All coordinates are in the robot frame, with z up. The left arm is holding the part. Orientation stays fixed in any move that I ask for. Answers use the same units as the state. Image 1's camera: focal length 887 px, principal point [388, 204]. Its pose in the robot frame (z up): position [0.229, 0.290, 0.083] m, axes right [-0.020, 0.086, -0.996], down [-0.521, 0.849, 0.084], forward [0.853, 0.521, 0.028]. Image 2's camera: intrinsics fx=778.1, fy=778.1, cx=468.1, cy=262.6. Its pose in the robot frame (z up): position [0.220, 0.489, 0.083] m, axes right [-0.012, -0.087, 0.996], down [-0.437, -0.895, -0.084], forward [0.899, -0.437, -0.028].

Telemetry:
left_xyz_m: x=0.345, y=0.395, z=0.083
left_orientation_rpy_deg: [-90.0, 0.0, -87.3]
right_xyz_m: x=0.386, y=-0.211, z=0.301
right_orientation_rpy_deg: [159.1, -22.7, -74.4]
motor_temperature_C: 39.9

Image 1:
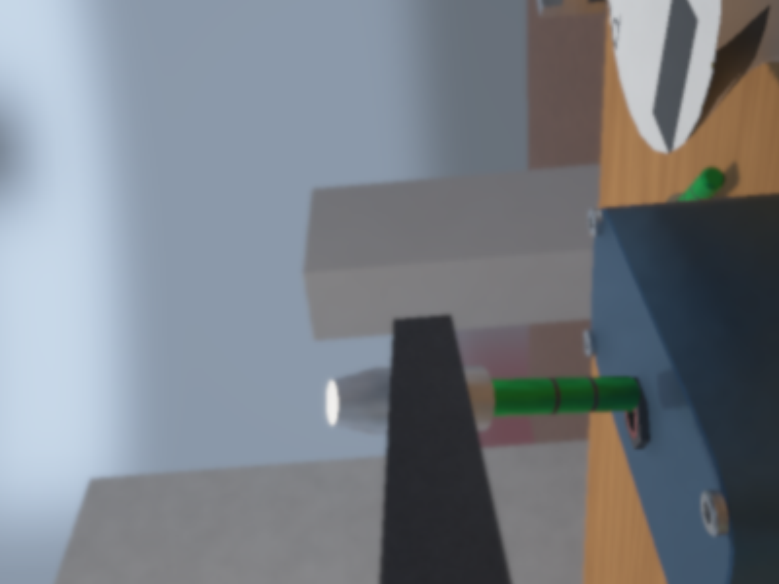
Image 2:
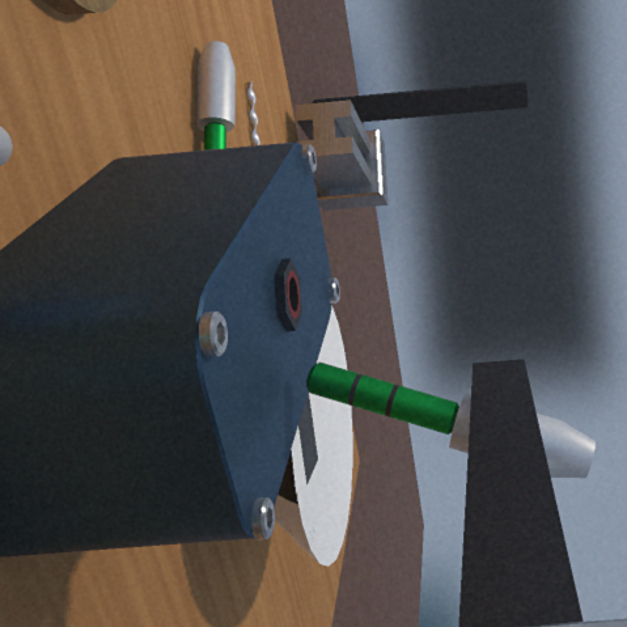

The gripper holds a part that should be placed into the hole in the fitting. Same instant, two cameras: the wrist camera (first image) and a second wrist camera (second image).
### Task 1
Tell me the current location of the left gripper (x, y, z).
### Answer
x=0.345, y=0.395, z=0.083
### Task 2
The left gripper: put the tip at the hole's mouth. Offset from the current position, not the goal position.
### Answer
x=0.009, y=0.014, z=-0.002
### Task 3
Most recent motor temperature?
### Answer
39.9 C
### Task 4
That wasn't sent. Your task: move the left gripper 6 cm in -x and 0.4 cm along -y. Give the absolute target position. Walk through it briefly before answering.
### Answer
Now at x=0.345, y=0.395, z=0.083
Move by x=-0.060, y=-0.004, z=0.000
x: 0.345 - 0.060 = 0.285
y: 0.395 - 0.004 = 0.391
z: 0.083 + 0.000 = 0.083
Answer: x=0.285, y=0.391, z=0.083
